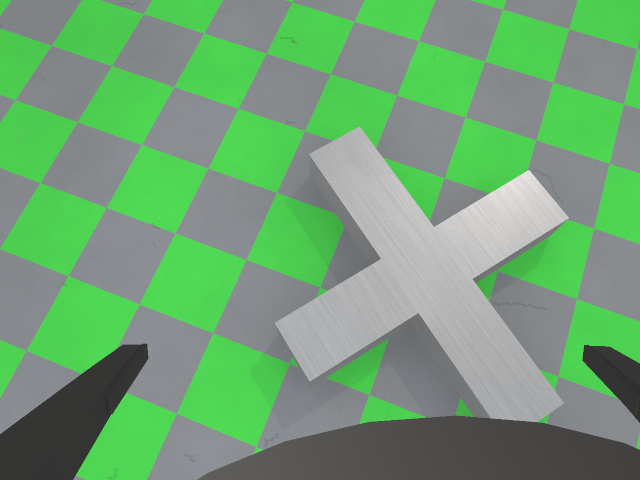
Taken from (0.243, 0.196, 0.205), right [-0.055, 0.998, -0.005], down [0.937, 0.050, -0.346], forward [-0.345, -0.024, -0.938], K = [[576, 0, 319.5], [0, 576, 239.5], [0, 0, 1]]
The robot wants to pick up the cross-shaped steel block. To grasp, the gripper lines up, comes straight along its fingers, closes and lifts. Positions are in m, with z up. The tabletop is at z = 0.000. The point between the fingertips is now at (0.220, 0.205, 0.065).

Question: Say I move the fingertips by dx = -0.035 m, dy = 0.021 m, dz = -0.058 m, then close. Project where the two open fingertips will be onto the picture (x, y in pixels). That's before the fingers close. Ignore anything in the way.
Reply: (268, 281) and (563, 282)

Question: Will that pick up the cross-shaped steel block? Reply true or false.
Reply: false
